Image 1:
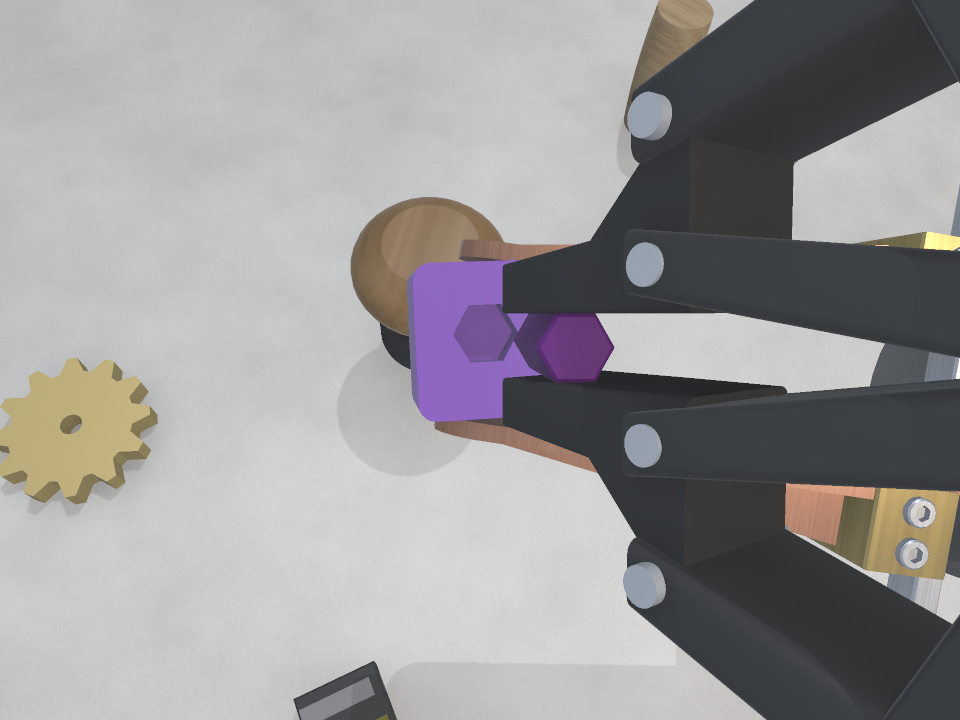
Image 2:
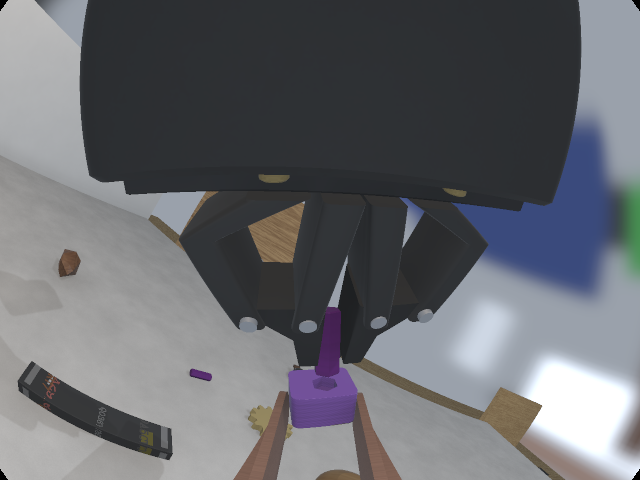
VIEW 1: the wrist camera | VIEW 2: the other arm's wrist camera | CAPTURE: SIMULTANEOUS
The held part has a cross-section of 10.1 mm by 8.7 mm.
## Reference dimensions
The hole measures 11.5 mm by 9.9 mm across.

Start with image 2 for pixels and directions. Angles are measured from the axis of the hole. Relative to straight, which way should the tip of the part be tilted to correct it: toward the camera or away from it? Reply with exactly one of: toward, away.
away

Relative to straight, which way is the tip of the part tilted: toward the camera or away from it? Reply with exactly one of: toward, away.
toward

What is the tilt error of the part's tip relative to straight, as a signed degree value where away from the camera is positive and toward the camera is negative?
-5°

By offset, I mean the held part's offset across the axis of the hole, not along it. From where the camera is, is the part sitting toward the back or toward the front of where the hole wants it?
front

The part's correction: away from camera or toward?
Away from the camera.

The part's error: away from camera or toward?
Toward the camera.

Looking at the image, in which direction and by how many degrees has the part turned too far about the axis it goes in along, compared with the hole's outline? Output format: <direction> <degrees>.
clockwise 2

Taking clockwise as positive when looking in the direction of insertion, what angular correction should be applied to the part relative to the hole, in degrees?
-2°
